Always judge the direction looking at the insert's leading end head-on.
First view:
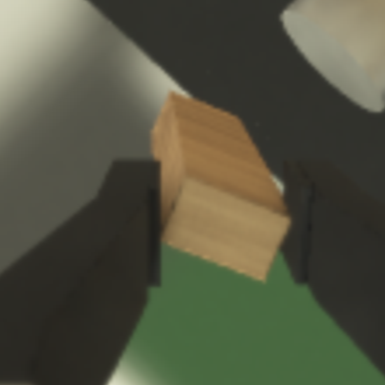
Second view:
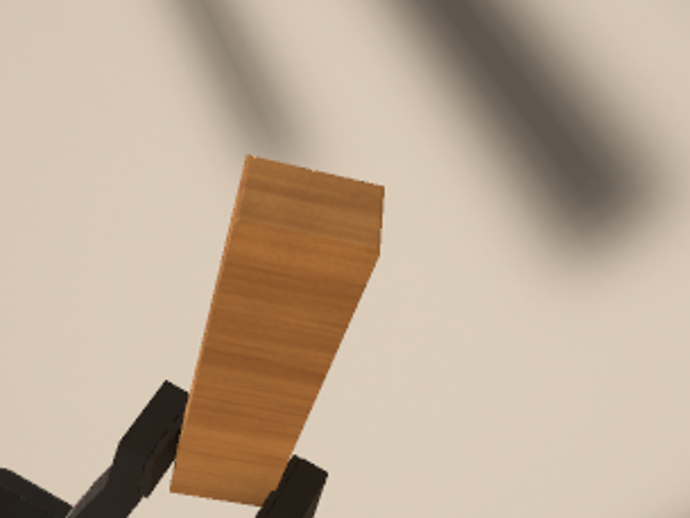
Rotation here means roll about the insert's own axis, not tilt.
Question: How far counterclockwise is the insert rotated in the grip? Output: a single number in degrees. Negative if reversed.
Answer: 22
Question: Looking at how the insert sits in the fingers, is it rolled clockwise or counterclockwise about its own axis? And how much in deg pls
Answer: 22 degrees counterclockwise
